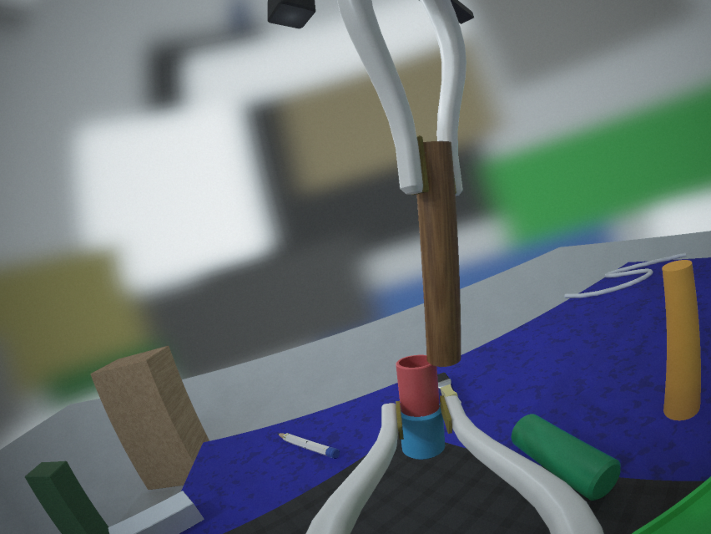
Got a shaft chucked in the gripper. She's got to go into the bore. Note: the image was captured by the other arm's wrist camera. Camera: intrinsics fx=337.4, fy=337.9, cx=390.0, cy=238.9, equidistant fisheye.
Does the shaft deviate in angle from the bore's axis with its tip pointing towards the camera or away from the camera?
Away

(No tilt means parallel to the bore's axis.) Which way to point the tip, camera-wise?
Toward the camera.

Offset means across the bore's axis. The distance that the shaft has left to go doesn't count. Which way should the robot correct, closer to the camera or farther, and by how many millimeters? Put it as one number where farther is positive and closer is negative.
+6.0 mm

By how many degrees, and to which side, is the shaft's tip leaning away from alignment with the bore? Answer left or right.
2 degrees, left

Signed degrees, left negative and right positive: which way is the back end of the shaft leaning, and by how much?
+2°
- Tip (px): (444, 358)
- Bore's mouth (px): (415, 361)
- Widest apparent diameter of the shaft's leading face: 34 px
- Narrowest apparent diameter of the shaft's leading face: 16 px
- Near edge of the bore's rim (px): (415, 367)
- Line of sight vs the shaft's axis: 61°
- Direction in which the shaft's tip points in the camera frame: [0.08, 0.99, 0.15]
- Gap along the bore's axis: 2.4 mm
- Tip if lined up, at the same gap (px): (415, 356)
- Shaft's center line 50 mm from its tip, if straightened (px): (434, 249)
